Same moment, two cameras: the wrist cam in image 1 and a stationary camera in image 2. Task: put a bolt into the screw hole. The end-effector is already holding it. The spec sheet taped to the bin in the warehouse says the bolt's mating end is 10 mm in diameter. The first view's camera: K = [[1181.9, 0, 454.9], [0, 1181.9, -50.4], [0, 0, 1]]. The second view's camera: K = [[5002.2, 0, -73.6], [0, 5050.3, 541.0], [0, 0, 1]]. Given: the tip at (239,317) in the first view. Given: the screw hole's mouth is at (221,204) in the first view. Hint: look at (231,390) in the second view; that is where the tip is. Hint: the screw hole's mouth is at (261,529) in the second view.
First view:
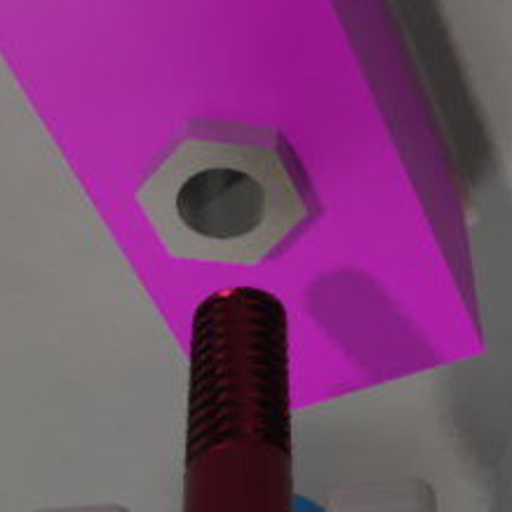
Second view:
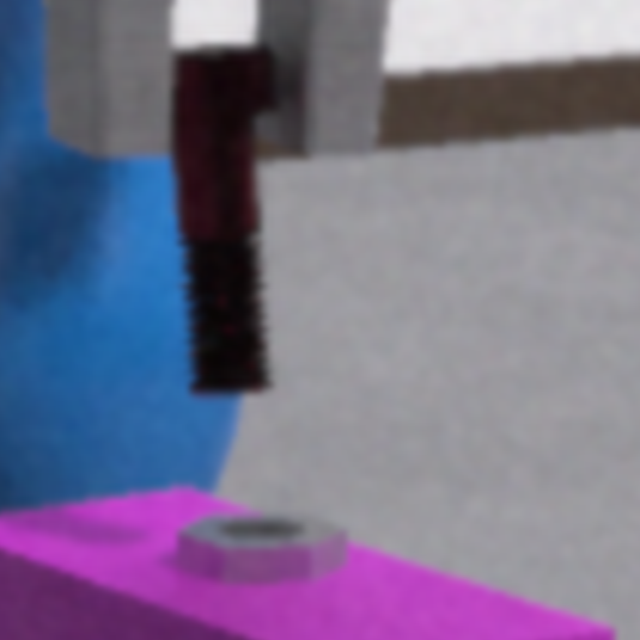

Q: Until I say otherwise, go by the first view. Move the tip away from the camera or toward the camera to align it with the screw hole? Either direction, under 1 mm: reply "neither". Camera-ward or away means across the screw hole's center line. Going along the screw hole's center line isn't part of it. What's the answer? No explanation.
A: Toward

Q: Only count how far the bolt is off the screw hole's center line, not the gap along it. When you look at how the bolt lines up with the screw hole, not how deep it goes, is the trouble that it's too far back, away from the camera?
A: Yes

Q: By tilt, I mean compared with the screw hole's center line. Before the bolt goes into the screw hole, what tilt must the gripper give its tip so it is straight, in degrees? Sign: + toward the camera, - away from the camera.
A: -3.9°

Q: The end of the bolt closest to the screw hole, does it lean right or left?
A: It leans left.

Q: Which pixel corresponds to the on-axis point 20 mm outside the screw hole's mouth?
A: (204,335)

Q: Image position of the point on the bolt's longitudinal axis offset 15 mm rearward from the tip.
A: (238,444)

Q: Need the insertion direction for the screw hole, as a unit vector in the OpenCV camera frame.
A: [-0.09, -0.46, 0.88]

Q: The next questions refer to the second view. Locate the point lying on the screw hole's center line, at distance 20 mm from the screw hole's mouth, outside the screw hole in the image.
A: (262,354)

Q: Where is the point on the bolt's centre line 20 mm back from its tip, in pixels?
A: (218,213)

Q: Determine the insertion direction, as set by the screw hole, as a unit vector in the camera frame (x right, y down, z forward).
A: [0.01, 0.97, 0.22]

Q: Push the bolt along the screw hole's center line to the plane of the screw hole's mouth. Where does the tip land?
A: (230,526)

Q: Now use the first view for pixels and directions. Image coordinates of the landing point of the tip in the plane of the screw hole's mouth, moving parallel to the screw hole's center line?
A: (249,217)
